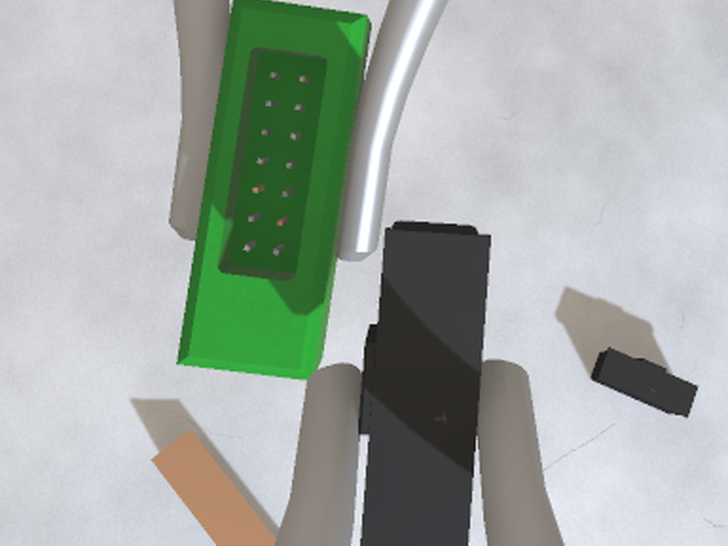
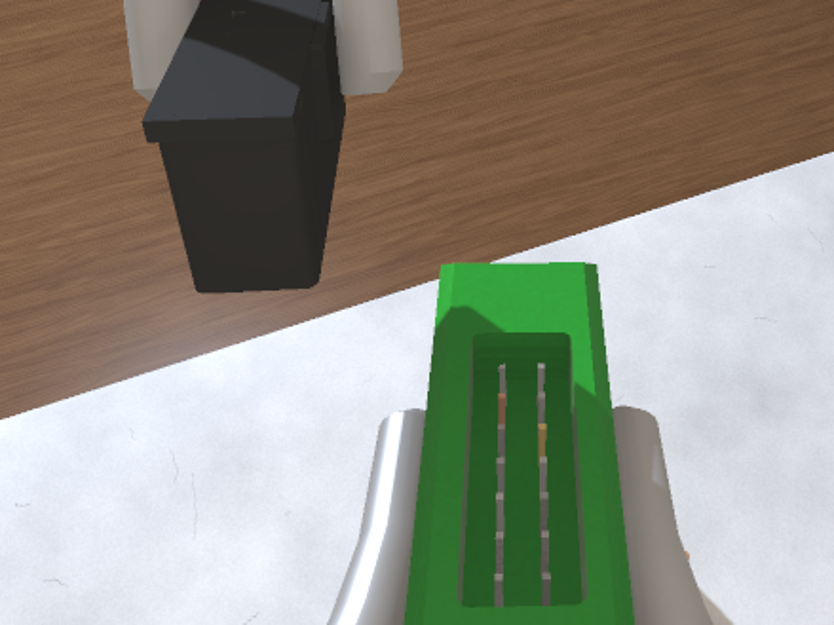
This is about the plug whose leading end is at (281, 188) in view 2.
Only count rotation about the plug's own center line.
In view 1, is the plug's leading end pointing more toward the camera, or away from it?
away
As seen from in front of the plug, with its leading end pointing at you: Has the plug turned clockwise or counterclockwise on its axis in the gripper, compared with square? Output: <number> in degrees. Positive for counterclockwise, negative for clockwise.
4.6
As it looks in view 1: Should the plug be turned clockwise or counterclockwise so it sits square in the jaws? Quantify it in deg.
4.6° counterclockwise
